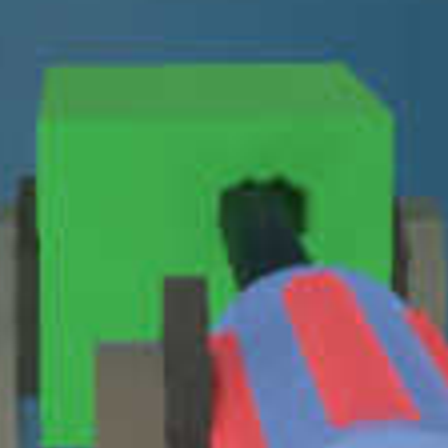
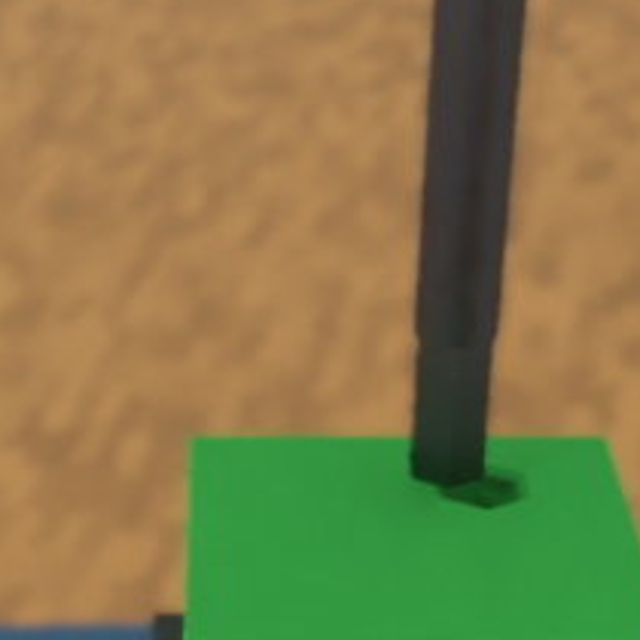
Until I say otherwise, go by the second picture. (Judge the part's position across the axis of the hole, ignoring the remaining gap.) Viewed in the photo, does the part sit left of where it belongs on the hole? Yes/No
Yes

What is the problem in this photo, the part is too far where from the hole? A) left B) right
A
